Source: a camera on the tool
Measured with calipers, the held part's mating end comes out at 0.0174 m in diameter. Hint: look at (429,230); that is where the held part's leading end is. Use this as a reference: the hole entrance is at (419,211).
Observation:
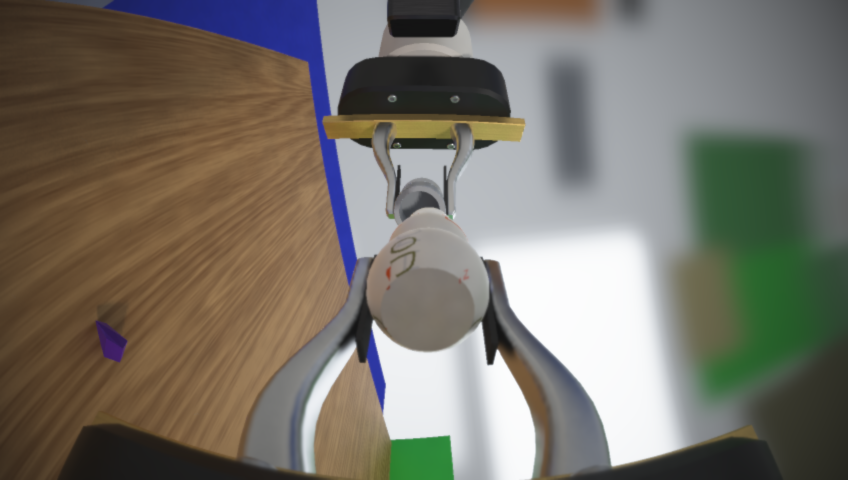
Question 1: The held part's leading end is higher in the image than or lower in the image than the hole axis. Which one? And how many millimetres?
2 mm lower
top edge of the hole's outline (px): (419,191)
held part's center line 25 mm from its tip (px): (428,250)
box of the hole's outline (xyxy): [399, 191, 439, 231]
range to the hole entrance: 15.3 cm
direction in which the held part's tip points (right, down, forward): [0.02, -0.26, 0.97]
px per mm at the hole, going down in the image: 2.3
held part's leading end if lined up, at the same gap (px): (417,224)
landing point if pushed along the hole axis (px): (429,216)
